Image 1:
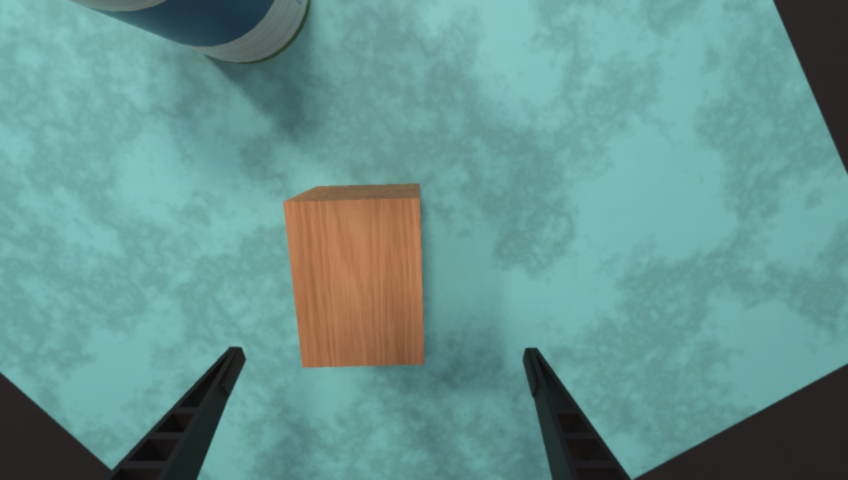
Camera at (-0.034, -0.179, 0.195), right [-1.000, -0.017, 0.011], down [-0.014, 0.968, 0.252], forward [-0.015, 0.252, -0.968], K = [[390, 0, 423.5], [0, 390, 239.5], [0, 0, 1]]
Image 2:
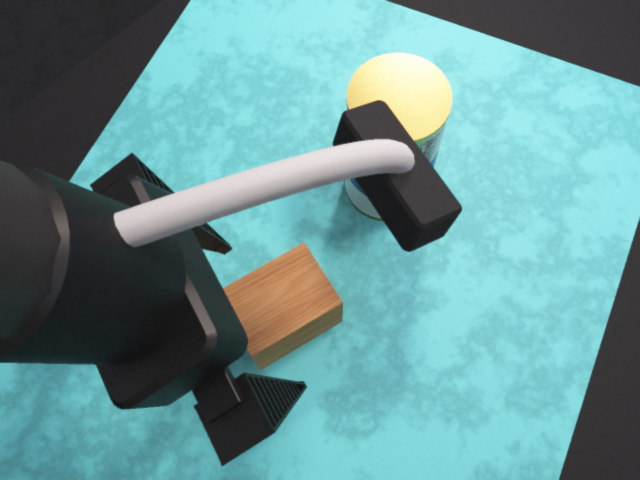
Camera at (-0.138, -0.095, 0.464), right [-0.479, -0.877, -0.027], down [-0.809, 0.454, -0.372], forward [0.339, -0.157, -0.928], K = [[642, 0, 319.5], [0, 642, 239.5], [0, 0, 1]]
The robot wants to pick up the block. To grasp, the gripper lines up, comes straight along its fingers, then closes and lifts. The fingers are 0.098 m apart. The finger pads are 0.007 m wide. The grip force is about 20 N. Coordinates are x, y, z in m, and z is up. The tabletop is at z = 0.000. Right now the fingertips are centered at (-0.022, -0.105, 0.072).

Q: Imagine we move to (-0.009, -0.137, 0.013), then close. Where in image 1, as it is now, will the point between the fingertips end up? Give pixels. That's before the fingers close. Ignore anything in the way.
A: (366, 227)

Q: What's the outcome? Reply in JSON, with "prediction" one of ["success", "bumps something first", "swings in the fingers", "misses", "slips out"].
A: {"prediction": "success"}

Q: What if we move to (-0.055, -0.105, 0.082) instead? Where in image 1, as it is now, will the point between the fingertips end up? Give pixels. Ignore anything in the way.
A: (483, 370)

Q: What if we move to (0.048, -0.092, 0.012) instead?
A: (256, 313)

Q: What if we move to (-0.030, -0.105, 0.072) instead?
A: (405, 353)
